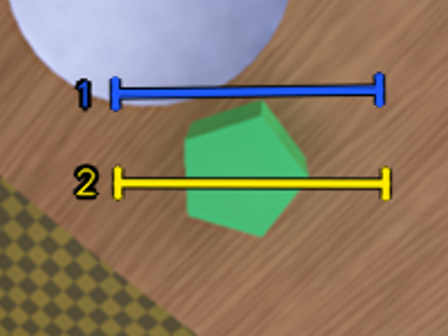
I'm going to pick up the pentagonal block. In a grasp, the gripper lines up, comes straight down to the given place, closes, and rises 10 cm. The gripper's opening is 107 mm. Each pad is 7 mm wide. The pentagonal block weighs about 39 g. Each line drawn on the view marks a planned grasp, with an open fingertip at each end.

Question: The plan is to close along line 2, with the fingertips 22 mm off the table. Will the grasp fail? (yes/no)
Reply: no
